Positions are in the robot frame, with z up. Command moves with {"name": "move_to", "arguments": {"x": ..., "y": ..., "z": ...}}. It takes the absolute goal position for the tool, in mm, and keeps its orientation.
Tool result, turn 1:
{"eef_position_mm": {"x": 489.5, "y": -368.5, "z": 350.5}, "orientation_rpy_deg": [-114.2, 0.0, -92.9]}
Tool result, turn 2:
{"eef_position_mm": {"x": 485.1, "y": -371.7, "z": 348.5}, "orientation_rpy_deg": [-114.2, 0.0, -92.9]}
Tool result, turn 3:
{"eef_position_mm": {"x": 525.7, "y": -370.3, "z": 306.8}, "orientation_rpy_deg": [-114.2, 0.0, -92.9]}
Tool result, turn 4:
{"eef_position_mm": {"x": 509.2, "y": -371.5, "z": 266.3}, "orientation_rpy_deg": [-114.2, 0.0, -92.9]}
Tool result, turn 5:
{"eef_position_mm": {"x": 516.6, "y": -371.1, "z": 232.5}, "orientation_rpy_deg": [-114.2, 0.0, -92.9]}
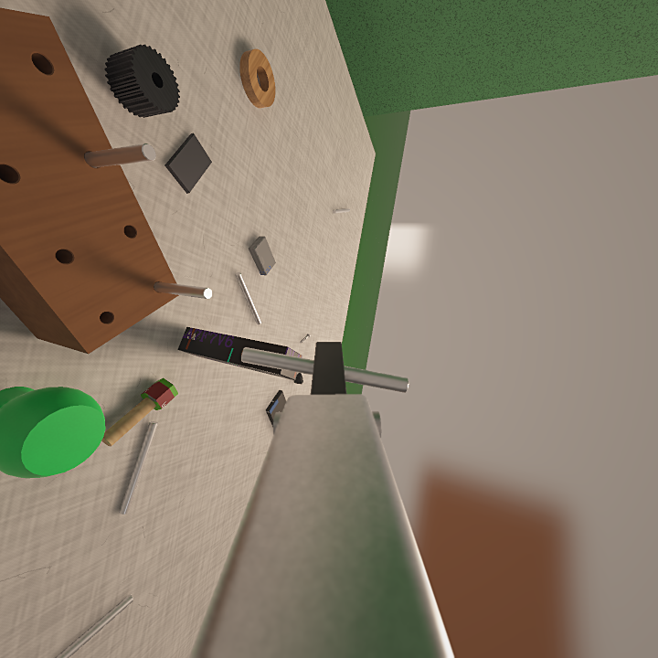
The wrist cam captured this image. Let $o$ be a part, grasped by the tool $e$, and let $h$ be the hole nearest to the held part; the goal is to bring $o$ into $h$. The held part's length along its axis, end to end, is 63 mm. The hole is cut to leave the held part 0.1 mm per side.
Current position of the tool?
{"x": 516.6, "y": -371.1, "z": 232.5}
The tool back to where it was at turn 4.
{"name": "move_to", "arguments": {"x": 509.2, "y": -371.5, "z": 266.3}}
